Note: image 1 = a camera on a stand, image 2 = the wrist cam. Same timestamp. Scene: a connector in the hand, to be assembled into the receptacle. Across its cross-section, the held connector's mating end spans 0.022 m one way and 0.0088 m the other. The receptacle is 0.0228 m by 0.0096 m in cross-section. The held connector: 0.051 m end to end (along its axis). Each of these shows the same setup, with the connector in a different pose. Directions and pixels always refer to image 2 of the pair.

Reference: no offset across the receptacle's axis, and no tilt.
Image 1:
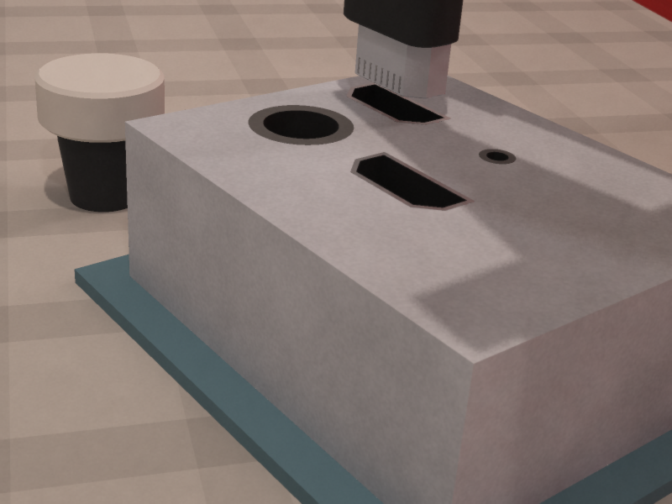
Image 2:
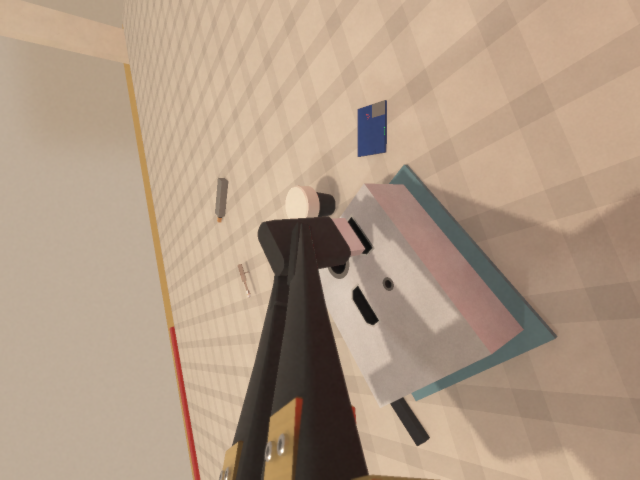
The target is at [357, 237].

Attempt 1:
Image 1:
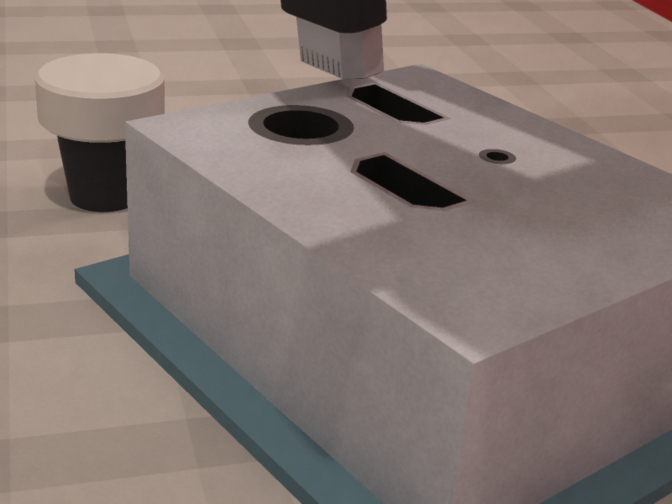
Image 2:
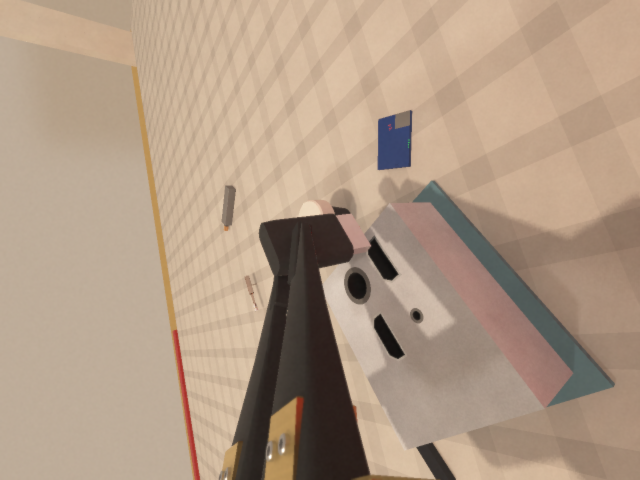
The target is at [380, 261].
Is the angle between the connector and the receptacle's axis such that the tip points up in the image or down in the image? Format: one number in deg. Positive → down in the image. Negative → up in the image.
-2
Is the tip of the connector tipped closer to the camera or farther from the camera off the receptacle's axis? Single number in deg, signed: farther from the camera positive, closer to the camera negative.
-9
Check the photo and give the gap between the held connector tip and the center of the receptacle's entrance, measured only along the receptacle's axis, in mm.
3

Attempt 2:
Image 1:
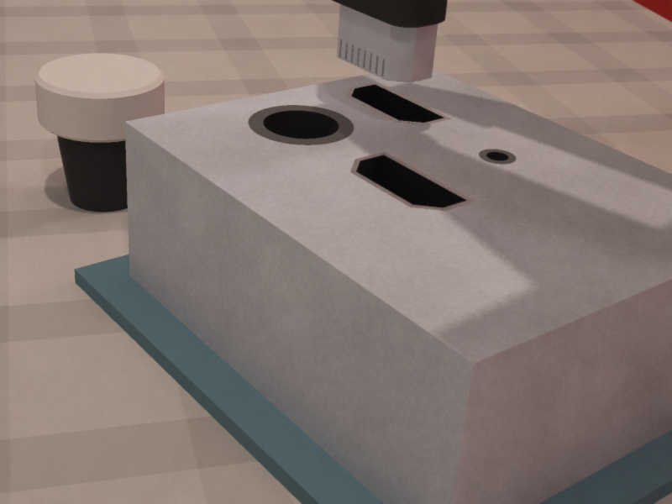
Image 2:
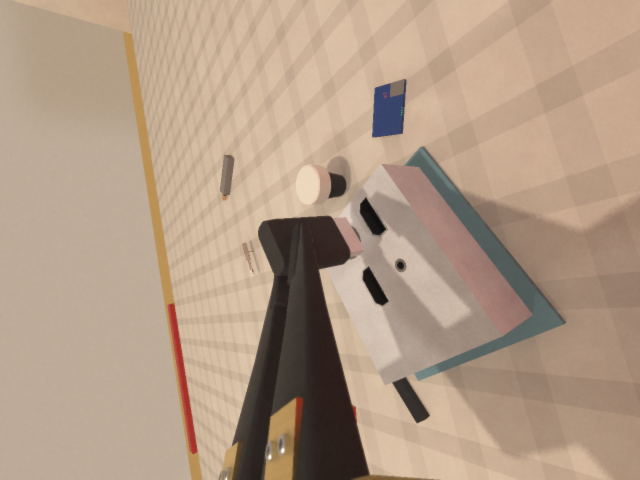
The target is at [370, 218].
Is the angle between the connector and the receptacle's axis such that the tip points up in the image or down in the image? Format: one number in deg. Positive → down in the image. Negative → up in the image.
0
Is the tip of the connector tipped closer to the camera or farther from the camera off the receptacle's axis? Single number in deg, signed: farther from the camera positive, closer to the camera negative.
0
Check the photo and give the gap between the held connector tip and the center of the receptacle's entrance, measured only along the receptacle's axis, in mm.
12

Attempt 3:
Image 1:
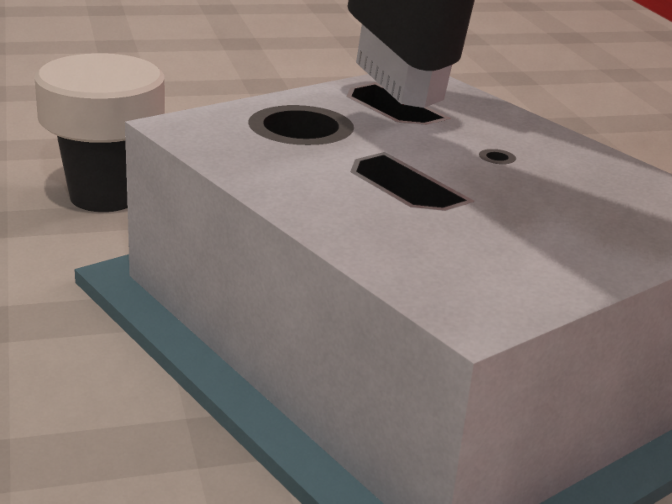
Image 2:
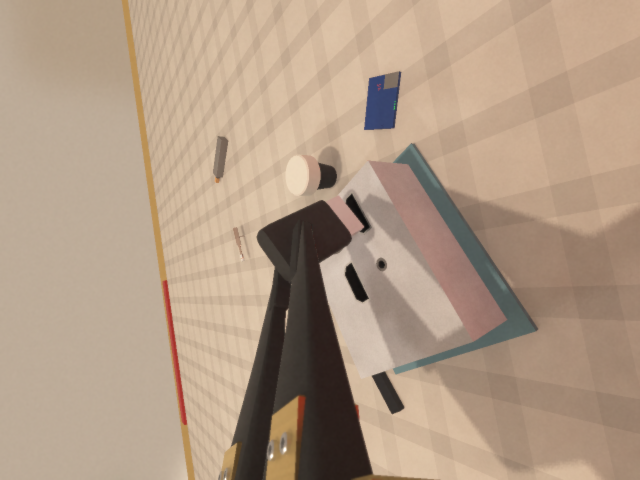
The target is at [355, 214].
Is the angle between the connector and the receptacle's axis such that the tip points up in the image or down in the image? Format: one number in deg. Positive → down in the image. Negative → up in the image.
-18
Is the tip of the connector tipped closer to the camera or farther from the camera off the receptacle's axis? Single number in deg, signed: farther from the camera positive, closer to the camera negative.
1
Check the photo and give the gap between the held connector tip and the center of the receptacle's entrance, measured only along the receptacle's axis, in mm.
6
